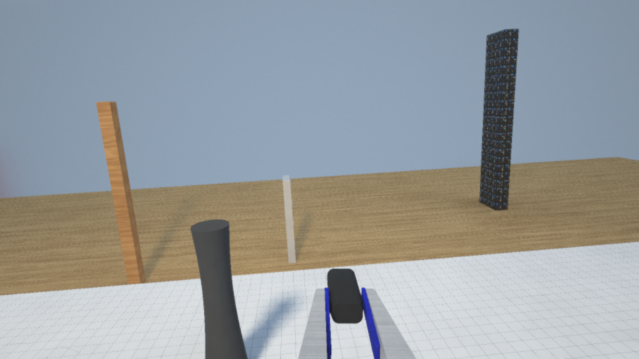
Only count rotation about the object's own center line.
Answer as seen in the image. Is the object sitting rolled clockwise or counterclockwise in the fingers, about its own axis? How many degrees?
0°
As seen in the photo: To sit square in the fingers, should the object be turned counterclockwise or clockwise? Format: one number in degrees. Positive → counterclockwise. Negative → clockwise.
0
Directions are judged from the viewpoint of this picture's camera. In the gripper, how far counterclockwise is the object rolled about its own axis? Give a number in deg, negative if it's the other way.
0
